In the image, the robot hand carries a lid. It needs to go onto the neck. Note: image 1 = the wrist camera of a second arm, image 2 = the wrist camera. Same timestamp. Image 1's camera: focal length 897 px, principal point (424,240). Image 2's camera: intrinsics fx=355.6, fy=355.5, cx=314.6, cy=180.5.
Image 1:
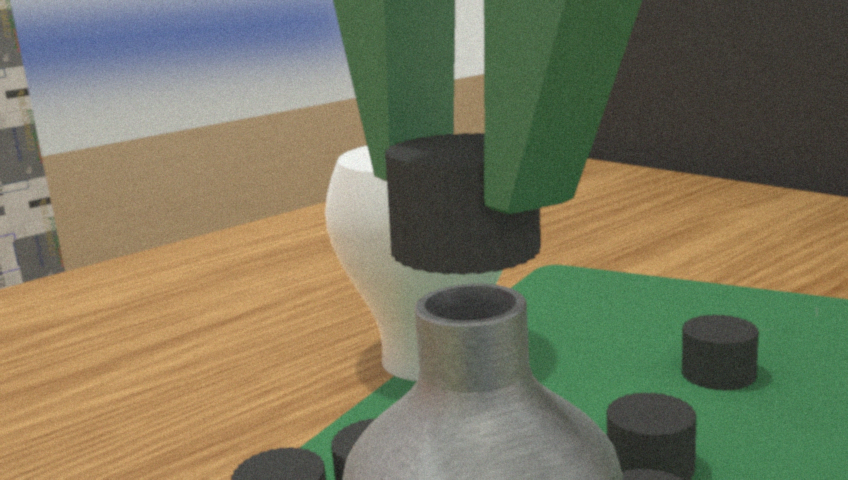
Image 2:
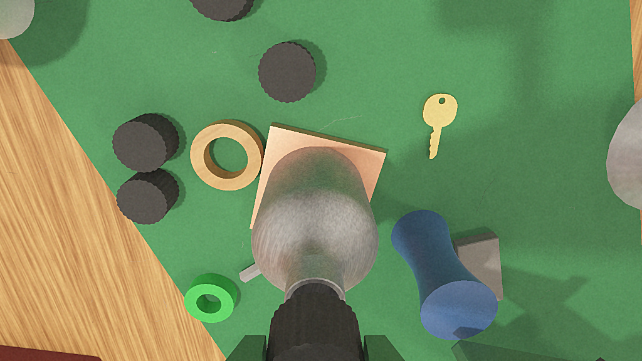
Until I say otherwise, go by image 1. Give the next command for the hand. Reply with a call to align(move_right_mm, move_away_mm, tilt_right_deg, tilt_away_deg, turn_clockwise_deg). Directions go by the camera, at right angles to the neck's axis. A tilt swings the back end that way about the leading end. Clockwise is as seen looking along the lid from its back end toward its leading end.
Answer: align(0.3, 0.0, -1, 0, 0)
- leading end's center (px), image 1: (465,249)
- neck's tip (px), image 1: (470,302)
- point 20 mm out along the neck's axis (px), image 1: (464,209)
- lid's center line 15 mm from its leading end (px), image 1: (463,177)
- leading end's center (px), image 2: (314,327)
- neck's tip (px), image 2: (314,303)
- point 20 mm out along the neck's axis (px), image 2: (314,347)
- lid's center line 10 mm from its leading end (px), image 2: (314,351)
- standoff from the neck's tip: 12 mm
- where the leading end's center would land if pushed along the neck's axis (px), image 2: (314,303)
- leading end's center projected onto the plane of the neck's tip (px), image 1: (468,302)

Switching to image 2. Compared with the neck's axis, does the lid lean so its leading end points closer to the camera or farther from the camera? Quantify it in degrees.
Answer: 1 deg farther
